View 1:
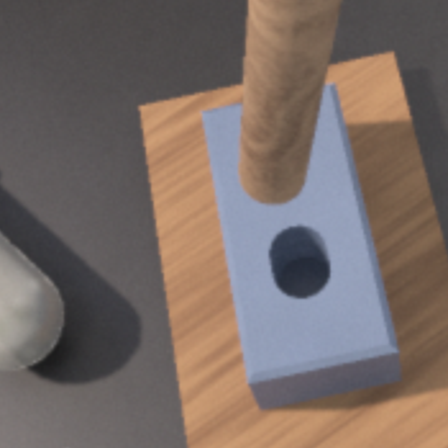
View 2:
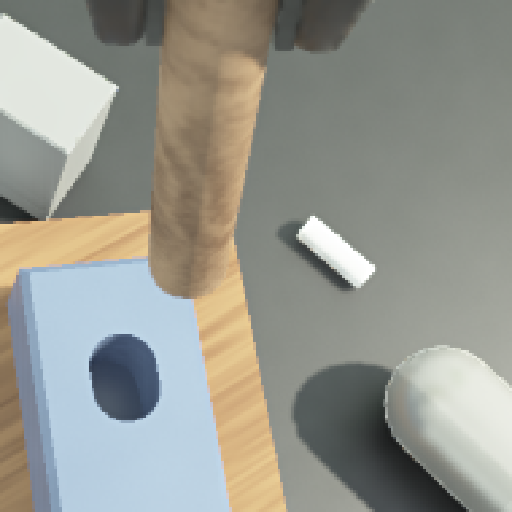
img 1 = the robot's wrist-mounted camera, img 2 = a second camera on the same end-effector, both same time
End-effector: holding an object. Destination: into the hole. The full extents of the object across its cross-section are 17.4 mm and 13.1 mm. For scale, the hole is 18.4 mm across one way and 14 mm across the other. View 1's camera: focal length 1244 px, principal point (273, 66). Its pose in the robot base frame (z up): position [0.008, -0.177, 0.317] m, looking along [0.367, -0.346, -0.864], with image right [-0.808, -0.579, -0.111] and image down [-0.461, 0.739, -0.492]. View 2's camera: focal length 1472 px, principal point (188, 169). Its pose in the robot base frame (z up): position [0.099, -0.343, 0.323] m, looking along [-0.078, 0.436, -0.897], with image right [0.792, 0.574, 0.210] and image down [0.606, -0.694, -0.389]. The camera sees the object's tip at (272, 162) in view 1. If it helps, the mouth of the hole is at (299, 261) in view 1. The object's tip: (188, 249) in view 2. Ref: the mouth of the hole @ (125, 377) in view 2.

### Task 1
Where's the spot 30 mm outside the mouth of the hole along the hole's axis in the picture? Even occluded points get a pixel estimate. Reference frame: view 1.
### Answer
(287, 212)
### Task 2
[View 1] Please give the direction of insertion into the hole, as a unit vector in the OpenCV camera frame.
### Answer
[0.11, 0.49, 0.86]
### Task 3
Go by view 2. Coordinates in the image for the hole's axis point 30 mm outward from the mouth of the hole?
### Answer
(152, 334)
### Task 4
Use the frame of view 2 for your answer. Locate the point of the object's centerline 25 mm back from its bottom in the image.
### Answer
(196, 183)
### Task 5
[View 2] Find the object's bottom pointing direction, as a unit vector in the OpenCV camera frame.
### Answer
[-0.05, 0.45, 0.89]
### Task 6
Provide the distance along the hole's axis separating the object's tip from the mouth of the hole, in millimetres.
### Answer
64.1
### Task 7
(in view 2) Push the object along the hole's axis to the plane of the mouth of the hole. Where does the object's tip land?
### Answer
(122, 357)
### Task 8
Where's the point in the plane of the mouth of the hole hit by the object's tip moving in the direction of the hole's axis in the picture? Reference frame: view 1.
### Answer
(302, 277)
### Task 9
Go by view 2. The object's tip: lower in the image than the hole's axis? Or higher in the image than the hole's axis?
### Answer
higher
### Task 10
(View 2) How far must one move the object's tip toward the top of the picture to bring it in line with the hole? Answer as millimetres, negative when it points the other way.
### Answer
-4.1
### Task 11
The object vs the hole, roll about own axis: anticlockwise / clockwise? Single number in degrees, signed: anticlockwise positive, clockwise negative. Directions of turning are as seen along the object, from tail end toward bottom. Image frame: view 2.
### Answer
-11
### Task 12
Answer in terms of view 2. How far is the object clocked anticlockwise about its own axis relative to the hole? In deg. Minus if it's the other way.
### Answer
-11
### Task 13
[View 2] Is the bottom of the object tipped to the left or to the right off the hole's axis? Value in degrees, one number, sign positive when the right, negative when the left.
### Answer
9
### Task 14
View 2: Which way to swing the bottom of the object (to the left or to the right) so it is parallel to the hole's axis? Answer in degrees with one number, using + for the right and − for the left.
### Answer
-9
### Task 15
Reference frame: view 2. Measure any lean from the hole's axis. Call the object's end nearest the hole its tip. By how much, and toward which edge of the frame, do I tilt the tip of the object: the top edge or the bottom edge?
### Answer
3° toward the top edge
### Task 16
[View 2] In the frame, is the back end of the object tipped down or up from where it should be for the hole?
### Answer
up
